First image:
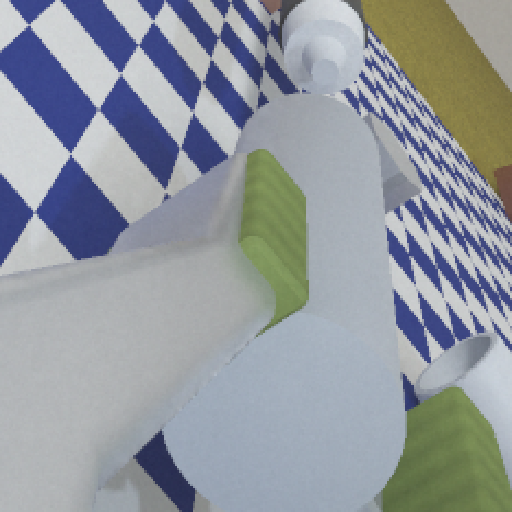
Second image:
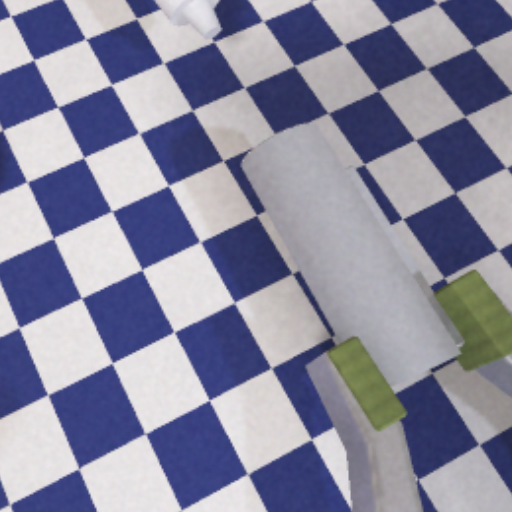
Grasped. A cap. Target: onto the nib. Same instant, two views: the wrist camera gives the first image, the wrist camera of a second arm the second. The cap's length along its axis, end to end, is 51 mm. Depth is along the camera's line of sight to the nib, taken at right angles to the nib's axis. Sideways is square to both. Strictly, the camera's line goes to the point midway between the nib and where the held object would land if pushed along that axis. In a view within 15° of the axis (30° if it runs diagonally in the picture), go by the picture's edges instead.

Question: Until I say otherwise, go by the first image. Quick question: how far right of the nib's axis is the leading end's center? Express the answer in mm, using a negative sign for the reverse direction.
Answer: -3
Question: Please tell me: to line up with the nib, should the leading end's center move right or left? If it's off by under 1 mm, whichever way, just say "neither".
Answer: right
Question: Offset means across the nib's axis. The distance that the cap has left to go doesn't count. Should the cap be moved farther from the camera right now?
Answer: No
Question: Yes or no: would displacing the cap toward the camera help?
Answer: Yes
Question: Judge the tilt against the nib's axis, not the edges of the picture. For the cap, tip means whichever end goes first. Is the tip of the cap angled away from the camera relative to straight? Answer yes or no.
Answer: yes
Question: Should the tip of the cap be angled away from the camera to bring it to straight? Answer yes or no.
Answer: no
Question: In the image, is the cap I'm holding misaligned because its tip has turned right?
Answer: Yes
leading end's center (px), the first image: (306, 160)
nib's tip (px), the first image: (325, 72)
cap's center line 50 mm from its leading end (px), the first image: (282, 410)
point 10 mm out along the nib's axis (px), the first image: (326, 94)
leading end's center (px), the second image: (278, 145)
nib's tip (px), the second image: (212, 33)
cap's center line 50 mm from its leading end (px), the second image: (411, 368)
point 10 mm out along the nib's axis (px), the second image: (235, 66)
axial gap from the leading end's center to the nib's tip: 30 mm
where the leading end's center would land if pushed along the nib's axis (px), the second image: (209, 41)
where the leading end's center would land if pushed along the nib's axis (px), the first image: (306, 82)
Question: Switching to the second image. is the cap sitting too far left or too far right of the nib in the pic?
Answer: too far left
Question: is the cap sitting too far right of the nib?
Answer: no
